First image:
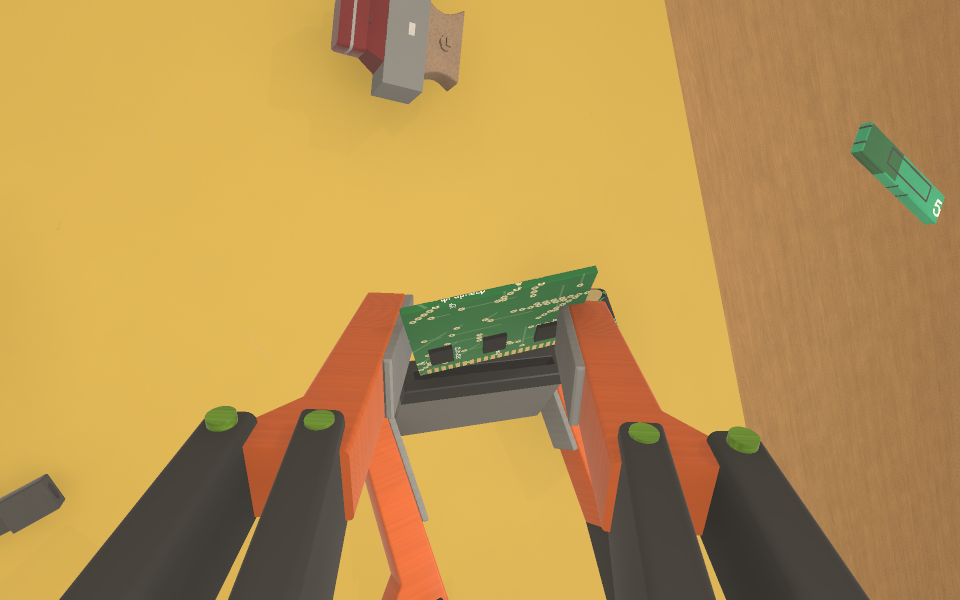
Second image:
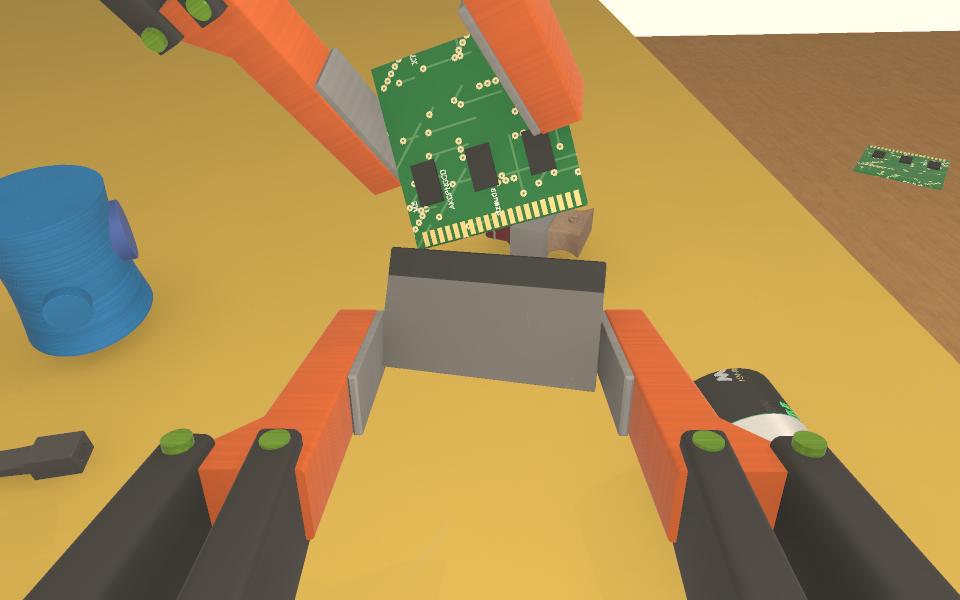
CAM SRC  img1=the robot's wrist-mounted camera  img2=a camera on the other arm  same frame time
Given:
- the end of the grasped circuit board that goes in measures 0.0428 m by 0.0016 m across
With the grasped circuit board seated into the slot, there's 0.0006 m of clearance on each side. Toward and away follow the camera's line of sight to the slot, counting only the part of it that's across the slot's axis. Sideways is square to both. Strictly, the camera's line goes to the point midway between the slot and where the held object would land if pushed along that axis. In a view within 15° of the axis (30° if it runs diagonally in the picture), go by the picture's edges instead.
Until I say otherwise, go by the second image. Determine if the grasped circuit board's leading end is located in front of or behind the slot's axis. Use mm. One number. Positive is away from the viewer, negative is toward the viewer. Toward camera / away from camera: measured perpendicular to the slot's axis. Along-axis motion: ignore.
-0.4
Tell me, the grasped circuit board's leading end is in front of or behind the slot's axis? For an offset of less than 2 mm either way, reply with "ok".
ok
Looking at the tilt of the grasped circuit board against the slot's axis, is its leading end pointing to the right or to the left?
right
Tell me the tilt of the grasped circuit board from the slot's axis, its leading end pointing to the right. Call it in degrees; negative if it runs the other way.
20
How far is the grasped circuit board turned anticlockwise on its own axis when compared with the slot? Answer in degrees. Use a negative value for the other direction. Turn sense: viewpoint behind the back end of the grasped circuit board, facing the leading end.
0
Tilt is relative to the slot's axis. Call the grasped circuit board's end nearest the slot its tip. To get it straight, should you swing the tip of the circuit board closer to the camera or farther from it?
closer
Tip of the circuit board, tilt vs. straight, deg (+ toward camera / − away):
-7°
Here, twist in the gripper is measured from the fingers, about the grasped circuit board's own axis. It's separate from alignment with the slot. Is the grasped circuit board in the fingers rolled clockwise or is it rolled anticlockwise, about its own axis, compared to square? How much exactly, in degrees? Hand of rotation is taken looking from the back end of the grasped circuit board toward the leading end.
anticlockwise, 16 deg
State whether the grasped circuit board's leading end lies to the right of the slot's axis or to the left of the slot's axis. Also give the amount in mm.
left, 0.1 mm
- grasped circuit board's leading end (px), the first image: x=494, y=356
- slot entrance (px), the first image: x=487, y=367
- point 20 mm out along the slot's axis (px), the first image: x=507, y=328
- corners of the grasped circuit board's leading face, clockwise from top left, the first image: x=420, y=370, x=564, y=337, x=566, y=342, x=421, y=375
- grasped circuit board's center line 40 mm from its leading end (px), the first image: x=499, y=300
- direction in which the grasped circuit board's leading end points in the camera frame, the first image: [-0.01, 0.40, 0.92]
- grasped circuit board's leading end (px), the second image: x=500, y=228
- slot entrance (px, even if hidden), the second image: x=498, y=256
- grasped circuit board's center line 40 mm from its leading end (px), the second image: x=459, y=64
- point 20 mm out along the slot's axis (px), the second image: x=506, y=175
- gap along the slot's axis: 6.8 mm
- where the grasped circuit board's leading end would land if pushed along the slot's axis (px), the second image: x=497, y=256
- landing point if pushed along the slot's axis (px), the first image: x=487, y=368
